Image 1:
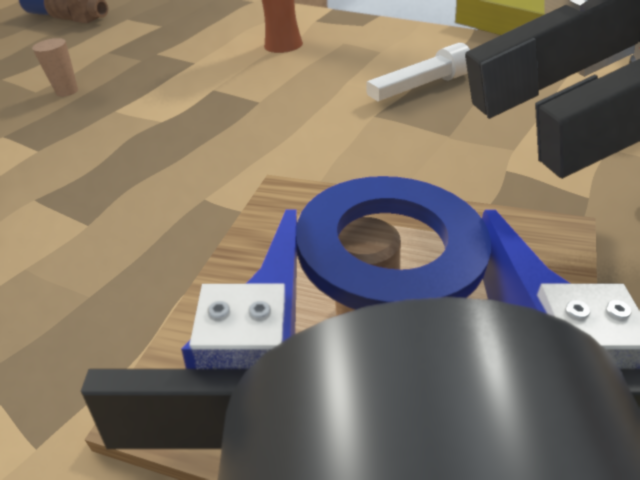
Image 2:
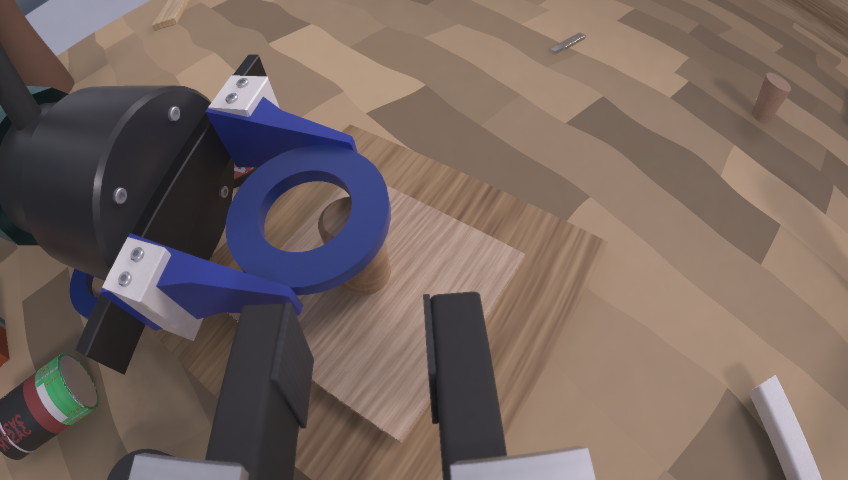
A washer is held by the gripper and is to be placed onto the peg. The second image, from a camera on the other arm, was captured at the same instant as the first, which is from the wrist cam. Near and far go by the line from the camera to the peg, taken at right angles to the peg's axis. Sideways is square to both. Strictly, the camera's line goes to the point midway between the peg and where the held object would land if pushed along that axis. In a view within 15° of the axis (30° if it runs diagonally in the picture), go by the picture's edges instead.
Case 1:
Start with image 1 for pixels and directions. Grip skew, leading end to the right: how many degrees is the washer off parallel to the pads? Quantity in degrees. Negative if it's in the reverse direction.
0
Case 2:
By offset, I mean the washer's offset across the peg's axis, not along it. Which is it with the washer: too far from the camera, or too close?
Too close to the camera, 10 mm.
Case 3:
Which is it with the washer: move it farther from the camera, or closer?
Move it farther from the camera, 10 mm.
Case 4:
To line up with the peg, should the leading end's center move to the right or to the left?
Left
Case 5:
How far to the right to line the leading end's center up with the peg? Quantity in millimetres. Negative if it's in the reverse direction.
-7
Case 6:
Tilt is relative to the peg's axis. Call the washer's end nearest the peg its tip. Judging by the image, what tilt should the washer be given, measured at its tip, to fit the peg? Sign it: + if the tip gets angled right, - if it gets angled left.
5°
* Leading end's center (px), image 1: [390, 246]
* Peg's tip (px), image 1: [364, 234]
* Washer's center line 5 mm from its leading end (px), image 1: [392, 232]
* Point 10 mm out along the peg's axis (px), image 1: [363, 207]
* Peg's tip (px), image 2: [348, 216]
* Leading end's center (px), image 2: [308, 219]
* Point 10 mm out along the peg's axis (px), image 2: [343, 195]
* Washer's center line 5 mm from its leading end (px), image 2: [304, 209]
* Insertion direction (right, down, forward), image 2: [0.05, 0.58, 0.82]
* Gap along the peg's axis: 4 mm
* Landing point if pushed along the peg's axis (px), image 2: [311, 226]
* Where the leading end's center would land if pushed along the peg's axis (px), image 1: [390, 257]
